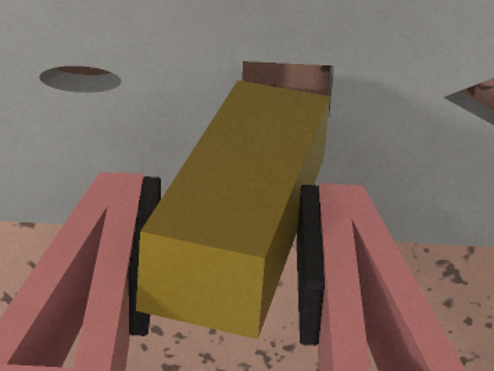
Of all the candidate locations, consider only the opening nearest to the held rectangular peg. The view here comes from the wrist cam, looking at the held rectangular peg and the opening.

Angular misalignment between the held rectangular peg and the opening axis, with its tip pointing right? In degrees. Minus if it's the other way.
12
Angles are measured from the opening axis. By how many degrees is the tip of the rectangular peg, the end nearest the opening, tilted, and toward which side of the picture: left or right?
12° to the right
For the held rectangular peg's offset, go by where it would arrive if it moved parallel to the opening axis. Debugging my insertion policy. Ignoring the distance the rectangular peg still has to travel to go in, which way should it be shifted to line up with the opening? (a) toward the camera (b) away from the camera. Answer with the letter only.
b
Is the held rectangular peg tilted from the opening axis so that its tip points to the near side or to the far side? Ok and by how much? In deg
15° to the far side
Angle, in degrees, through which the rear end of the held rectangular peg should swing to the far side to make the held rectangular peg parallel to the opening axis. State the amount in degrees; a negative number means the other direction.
15
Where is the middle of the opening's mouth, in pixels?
x=286, y=89
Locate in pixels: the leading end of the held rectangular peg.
x=280, y=118
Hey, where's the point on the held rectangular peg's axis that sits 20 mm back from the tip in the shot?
x=243, y=194
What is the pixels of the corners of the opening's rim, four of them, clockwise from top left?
x=243, y=61, x=334, y=65, x=329, y=117, x=240, y=112
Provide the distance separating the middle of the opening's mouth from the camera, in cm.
14.4 cm
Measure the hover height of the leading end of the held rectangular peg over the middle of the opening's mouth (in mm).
9.9
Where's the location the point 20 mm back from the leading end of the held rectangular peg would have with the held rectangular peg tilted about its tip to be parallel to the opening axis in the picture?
x=282, y=236
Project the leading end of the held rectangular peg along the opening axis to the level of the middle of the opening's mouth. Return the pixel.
x=279, y=71
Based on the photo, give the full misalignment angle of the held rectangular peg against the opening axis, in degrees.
19
